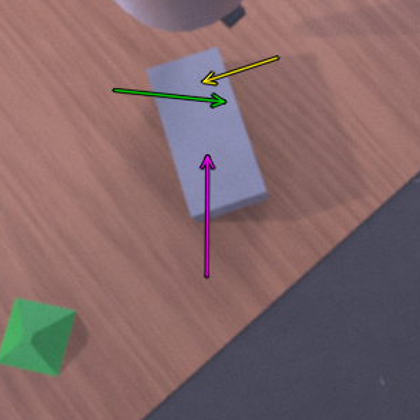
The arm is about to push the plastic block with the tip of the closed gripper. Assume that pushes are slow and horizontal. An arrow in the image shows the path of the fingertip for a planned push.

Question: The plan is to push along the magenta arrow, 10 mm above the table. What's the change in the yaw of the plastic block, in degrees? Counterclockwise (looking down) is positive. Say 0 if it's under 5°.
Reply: 0
